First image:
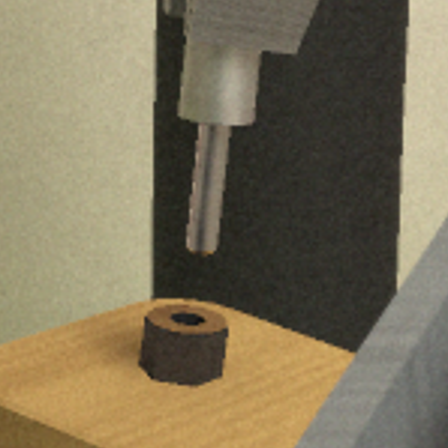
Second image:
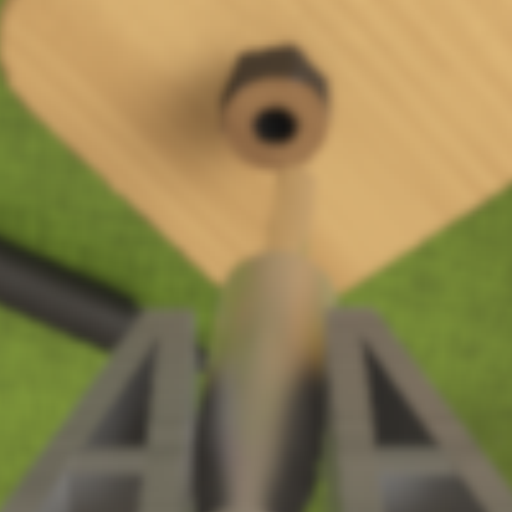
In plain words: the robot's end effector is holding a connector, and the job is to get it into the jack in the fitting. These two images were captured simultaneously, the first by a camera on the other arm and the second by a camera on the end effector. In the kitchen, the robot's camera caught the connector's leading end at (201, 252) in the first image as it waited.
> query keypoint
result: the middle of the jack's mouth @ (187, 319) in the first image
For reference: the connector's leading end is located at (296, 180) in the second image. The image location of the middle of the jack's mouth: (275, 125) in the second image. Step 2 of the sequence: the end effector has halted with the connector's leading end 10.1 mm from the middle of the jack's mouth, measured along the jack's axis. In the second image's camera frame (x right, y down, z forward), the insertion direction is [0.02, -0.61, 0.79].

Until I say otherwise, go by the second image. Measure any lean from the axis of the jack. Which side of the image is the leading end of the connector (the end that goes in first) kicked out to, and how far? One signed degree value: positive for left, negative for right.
-5.9°

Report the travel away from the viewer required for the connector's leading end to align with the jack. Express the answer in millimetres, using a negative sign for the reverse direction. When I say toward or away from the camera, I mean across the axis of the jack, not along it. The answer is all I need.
0.0

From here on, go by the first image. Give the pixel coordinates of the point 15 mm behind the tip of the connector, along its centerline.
(213, 140)

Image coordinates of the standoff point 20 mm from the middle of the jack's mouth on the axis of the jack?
(207, 176)

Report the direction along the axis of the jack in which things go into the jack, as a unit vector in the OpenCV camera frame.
[-0.17, 0.97, 0.18]

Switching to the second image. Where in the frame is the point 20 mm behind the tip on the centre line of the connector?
(276, 312)

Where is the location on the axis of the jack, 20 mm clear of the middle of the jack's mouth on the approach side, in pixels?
(278, 242)

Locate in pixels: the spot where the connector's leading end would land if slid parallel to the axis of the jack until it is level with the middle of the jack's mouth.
(293, 125)

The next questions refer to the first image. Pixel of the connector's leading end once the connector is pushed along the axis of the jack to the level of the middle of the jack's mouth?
(190, 324)
